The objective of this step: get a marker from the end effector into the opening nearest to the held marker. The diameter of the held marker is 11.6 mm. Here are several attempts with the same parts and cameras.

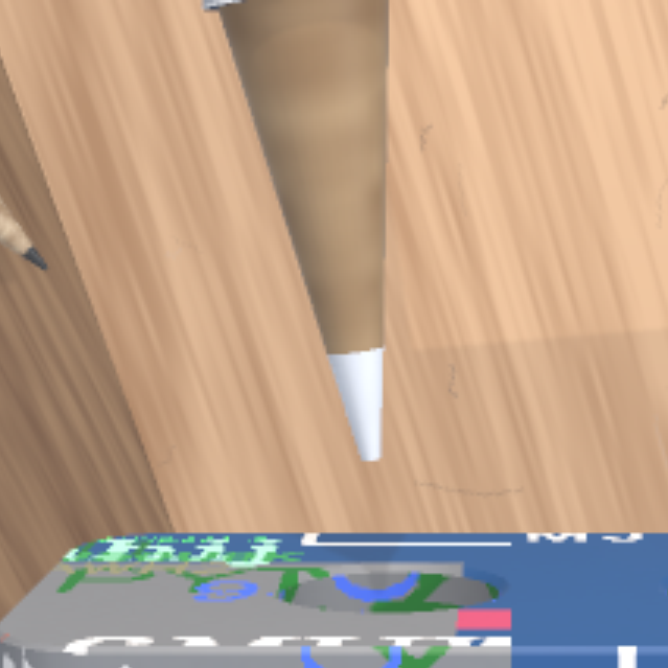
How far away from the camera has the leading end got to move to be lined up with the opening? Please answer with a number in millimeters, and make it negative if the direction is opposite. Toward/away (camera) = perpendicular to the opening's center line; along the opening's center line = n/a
-1.7

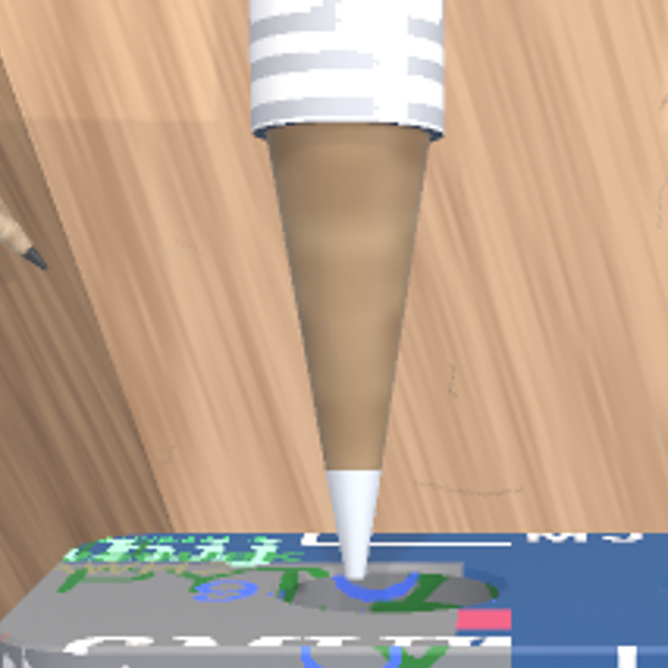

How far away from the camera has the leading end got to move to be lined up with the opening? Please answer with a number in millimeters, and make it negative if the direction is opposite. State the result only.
-1.6

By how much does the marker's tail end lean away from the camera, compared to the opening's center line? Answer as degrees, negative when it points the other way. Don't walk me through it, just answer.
8

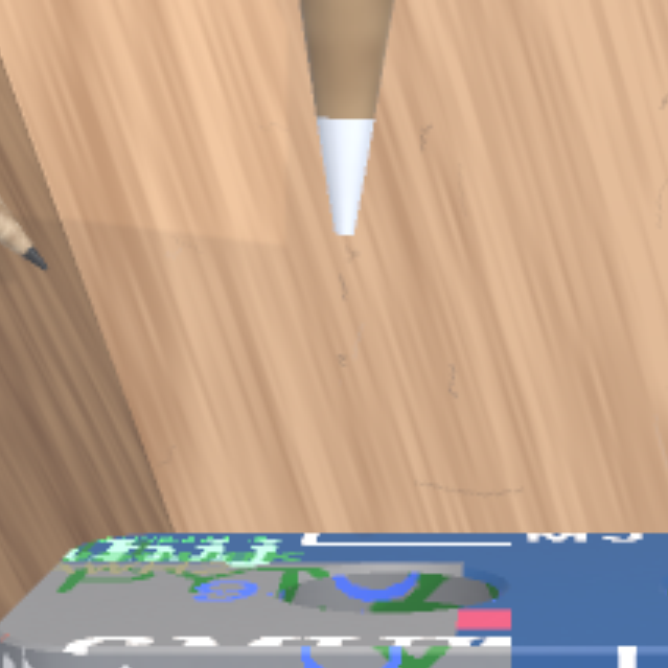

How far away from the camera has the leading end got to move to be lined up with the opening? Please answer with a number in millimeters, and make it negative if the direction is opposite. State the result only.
-4.6

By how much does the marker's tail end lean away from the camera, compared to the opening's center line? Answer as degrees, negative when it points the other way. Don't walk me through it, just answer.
-2

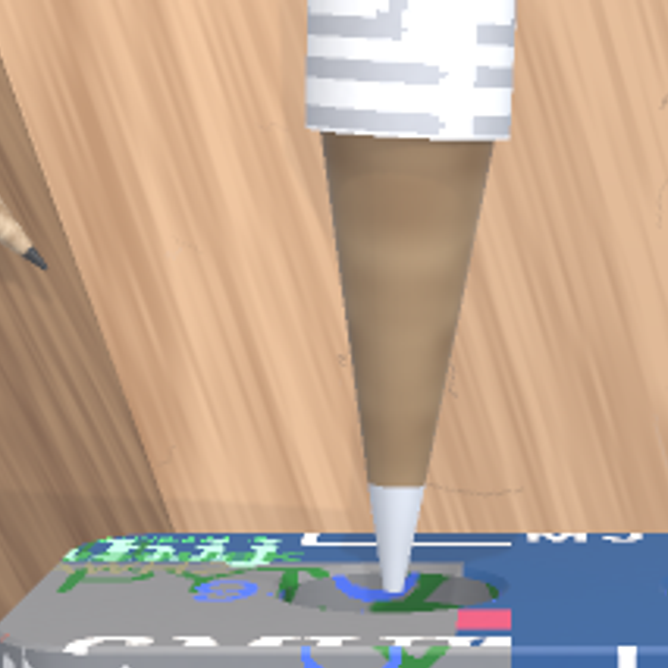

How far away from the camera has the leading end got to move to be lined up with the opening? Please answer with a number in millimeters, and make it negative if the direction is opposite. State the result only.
1.9

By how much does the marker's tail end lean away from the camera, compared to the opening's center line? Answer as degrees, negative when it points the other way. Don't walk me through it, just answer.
-2

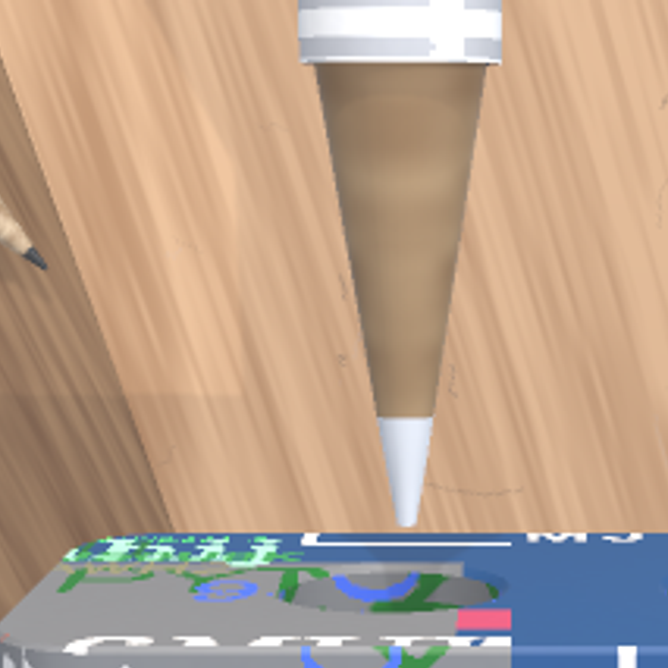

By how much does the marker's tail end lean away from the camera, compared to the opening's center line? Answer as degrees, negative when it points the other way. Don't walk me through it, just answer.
0

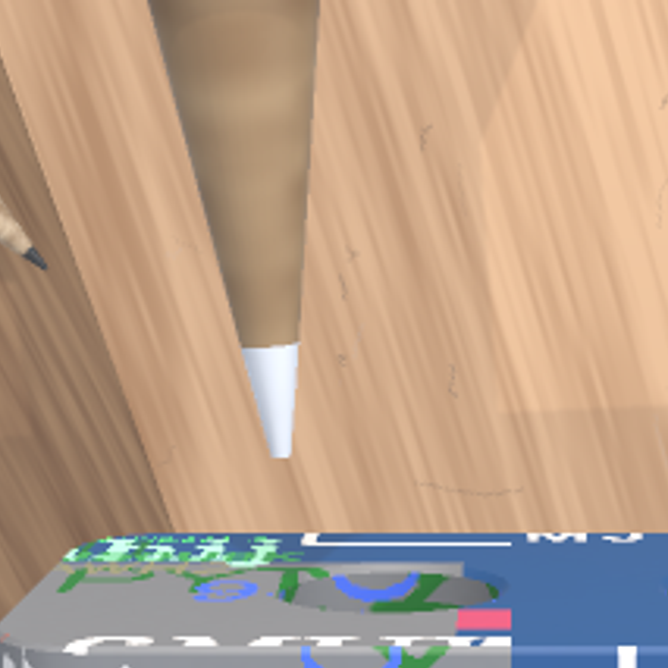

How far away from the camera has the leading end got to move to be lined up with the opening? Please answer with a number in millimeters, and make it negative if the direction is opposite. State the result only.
1.0

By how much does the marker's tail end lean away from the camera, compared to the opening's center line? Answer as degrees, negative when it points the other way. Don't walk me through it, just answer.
-1

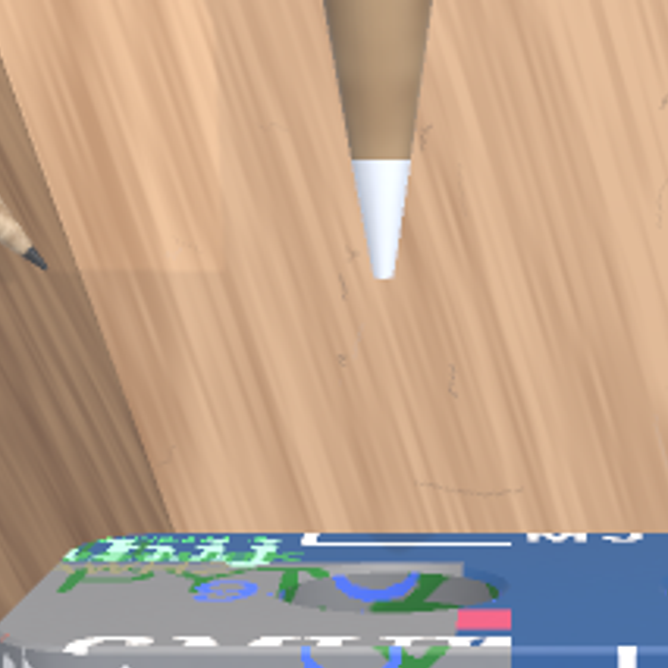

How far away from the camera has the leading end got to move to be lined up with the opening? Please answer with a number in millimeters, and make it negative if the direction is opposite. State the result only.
0.0

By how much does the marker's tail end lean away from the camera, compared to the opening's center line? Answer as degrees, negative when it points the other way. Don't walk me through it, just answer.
0

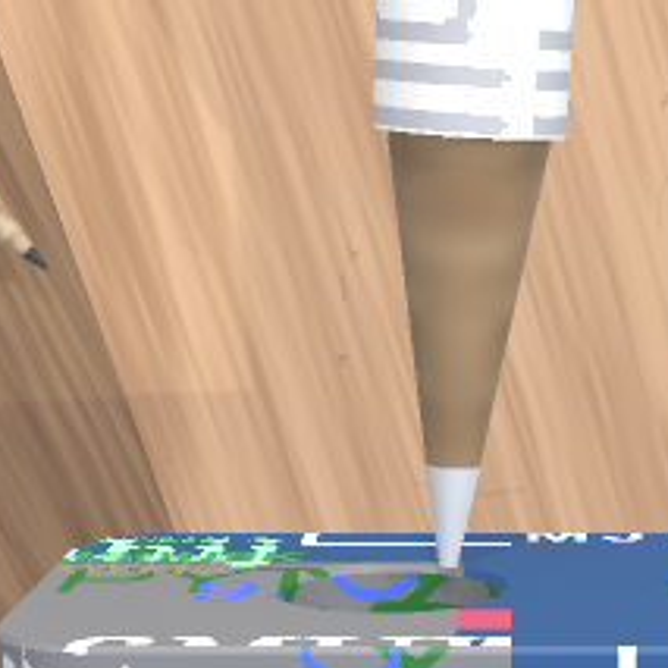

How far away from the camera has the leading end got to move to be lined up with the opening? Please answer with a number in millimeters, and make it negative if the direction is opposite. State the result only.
-5.2

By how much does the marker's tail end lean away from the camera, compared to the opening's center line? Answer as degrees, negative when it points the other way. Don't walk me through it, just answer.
-3
